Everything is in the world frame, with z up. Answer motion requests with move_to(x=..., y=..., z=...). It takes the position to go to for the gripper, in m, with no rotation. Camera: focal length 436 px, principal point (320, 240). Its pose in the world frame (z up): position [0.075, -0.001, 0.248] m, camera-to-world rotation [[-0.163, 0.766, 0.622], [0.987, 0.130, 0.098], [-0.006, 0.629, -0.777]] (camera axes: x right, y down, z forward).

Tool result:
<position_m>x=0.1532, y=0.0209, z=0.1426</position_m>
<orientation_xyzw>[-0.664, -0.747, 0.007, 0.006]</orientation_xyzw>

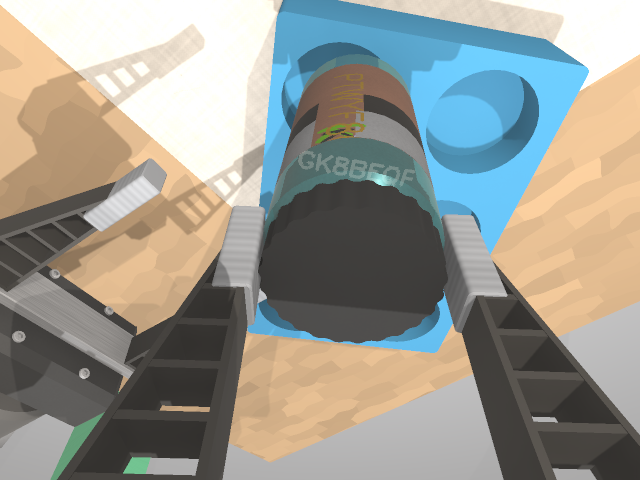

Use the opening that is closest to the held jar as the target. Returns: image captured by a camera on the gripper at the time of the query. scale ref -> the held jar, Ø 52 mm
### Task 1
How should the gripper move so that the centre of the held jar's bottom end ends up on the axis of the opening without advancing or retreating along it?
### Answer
move_to(x=0.1524, y=0.0130, z=0.1426)
